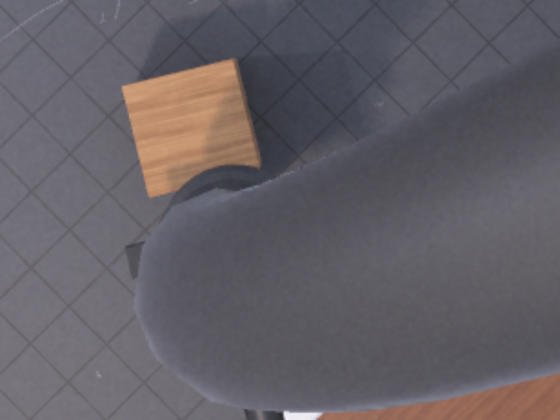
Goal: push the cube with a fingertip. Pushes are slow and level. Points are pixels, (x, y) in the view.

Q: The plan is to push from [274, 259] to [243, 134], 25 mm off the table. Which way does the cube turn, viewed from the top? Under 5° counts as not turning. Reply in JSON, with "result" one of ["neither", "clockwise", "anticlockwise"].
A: {"result": "anticlockwise"}
